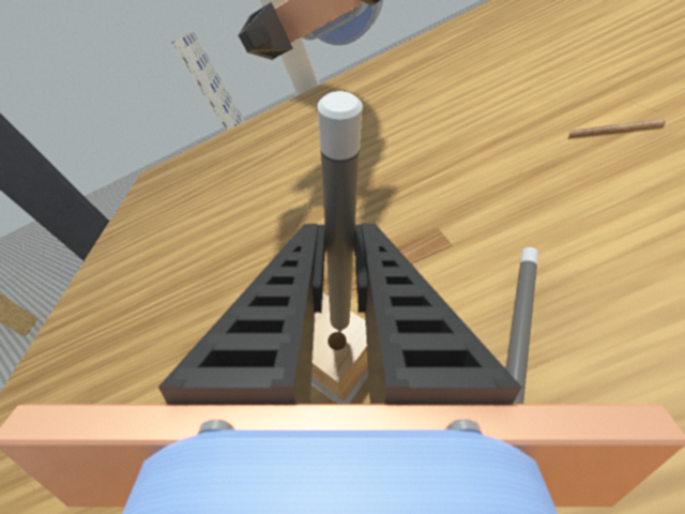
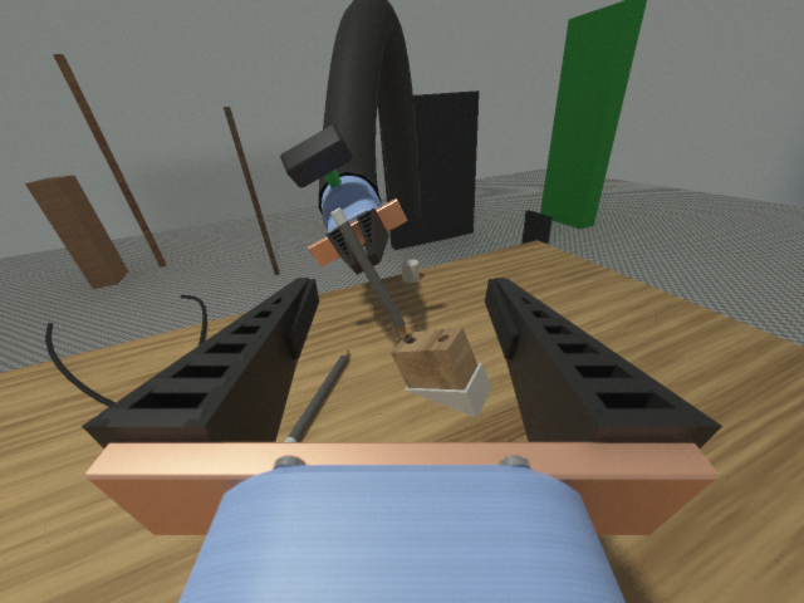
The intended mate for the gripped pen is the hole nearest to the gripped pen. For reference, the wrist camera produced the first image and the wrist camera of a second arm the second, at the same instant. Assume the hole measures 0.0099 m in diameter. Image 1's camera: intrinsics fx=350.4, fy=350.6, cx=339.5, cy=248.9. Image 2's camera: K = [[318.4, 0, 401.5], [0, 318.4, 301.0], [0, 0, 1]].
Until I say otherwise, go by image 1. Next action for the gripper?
Tilt the gripped pen's back end 4° left, pivoting on its leading end. Move the gripped pen 2 mm left and 2 mm closer to the camera. Then guide it straight in.
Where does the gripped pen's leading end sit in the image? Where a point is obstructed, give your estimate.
(339, 331)
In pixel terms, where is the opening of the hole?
(337, 340)
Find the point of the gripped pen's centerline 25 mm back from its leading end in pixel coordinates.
(339, 309)
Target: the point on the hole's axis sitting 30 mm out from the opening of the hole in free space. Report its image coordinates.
(331, 315)
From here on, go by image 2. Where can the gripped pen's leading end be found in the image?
(407, 337)
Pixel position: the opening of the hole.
(411, 340)
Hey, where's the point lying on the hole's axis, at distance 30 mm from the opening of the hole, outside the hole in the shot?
(398, 312)
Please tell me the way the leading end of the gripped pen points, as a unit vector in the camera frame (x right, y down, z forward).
[0.46, 0.84, 0.29]
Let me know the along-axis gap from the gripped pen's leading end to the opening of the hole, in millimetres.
5
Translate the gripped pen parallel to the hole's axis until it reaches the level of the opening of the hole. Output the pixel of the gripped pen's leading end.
(409, 342)
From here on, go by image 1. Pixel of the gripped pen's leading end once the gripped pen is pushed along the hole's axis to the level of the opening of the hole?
(340, 335)
